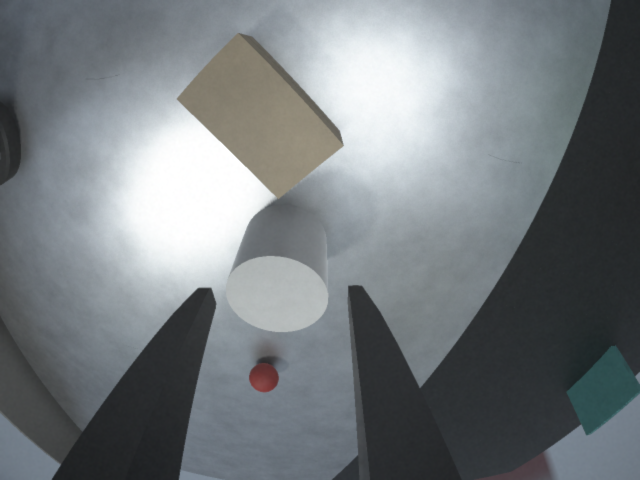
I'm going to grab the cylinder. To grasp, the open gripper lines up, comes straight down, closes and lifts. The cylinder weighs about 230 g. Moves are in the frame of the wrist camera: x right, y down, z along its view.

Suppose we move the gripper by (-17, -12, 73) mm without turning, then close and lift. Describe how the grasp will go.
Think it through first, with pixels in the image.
Open fingertips: (225, 255) and (309, 253)
Their height above the table: 64 mm
Way in: clear.
The fingers overlap it by 5 mm from their tips.
They meet a corner or a slope.
That's too steep for friction to hold.
Answer: It slips out as the fingers close.

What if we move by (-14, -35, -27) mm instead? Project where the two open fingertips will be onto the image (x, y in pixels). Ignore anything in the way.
(150, 200) and (309, 190)

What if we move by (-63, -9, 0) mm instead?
(91, 269) and (188, 269)
